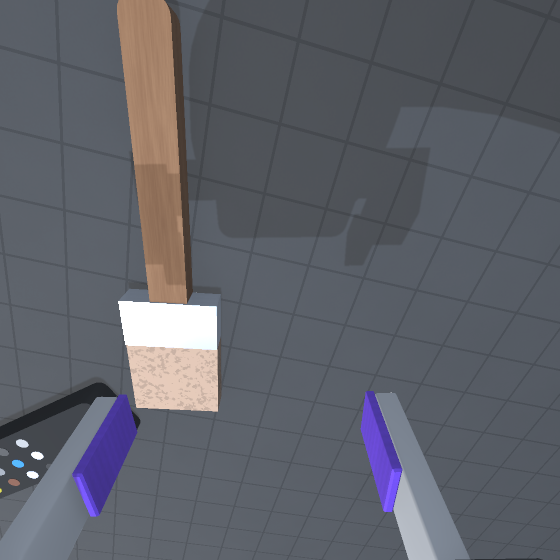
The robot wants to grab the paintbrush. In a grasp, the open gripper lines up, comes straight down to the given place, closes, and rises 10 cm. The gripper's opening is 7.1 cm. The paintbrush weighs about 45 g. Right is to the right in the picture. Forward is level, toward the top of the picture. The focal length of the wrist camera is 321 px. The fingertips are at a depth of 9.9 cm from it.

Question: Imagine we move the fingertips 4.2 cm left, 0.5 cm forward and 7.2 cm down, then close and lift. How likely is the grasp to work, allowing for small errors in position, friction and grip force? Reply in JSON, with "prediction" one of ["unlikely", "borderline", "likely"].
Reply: {"prediction": "likely"}

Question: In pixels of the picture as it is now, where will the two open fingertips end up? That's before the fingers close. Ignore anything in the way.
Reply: (106, 291) and (246, 289)
